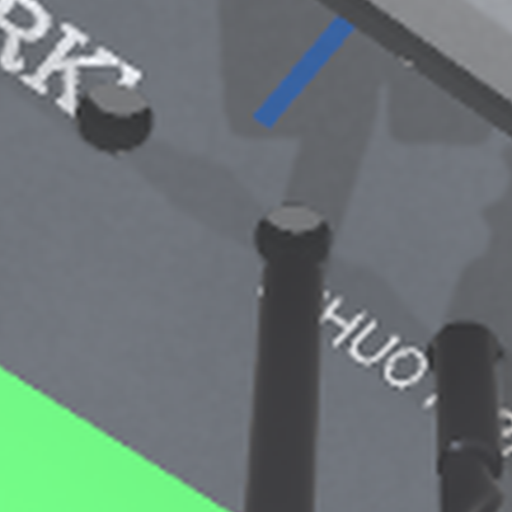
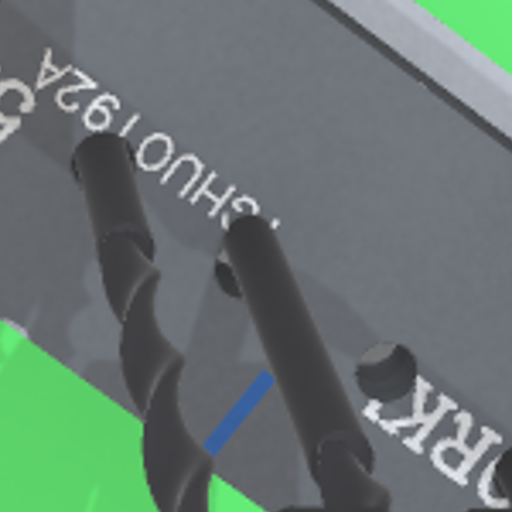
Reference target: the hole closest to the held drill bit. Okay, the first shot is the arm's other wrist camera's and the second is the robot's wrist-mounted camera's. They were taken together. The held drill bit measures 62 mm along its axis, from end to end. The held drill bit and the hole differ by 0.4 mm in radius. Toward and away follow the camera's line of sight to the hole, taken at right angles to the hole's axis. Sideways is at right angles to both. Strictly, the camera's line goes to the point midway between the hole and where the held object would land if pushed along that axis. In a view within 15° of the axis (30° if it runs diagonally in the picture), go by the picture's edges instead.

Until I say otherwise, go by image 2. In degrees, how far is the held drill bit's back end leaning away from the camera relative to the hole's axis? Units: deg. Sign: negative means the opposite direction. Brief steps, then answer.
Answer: Leading end at (249, 238)
30 mm back along its center line: (351, 485)
If it were straight, that would be at (350, 504)
The difference has a component of 17.1 px closer to the camera
At about 16.73 px/mm, that's 17.1 / 16.73 = 1.0 mm
Its back end leans asin(1.0 / 30) = 2° that way, so its leading end points farther from the camera
Answer: -2
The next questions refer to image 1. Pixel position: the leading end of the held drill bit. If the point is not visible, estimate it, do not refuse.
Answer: (292, 277)
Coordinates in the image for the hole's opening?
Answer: (293, 240)
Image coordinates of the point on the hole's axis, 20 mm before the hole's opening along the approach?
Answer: (282, 422)
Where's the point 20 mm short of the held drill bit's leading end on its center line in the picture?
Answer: (281, 474)
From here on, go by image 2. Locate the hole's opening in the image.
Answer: (246, 270)
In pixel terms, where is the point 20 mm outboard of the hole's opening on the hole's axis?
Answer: (308, 437)
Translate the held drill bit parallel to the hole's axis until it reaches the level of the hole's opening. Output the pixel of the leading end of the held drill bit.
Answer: (248, 237)
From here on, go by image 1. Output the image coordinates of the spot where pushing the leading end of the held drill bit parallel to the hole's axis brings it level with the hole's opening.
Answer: (292, 275)
